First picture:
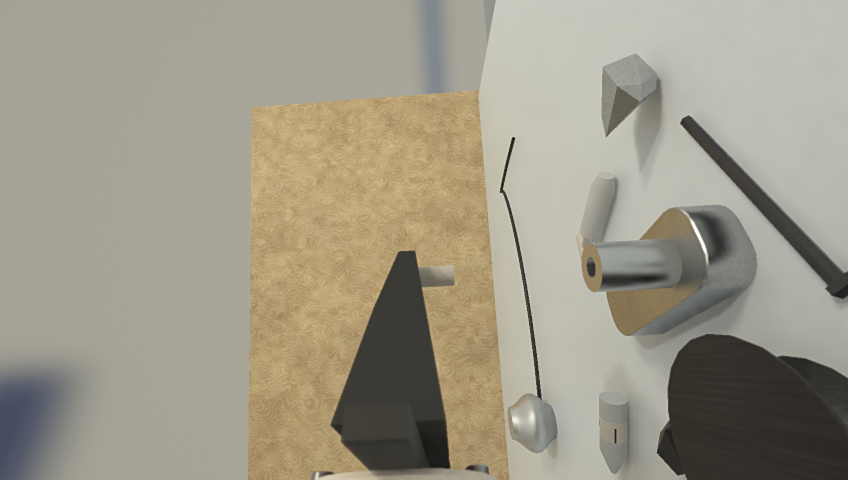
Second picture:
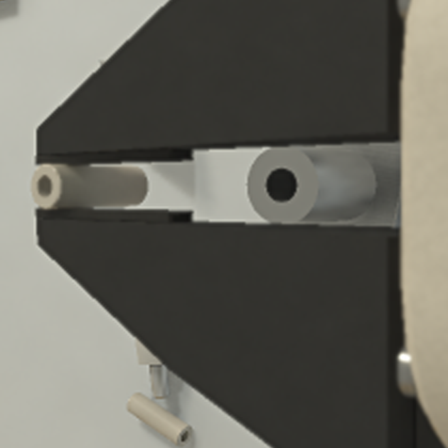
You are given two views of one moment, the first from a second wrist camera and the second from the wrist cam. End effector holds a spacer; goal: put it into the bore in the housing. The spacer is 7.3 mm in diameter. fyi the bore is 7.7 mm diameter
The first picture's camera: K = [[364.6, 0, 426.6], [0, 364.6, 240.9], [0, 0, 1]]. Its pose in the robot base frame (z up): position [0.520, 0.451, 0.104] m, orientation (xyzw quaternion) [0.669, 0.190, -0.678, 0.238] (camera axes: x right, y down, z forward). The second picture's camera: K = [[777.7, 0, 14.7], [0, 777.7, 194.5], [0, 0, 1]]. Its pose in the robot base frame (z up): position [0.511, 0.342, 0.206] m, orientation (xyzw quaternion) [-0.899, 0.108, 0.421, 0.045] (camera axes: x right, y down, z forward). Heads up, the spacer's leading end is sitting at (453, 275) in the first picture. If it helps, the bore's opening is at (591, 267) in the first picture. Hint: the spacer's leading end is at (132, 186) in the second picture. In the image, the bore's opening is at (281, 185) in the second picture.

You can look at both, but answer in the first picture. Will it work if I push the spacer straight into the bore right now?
Yes. It's lined up and straight, so slide it straight in.
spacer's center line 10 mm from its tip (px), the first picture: (426, 277)
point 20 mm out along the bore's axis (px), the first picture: (534, 270)
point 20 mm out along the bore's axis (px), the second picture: (227, 185)
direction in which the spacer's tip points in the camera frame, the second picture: [0.77, -0.01, 0.64]
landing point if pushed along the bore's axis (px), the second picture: (281, 185)
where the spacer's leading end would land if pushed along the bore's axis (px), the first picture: (591, 267)
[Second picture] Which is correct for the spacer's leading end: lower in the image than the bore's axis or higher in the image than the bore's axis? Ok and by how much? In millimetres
0.0 mm
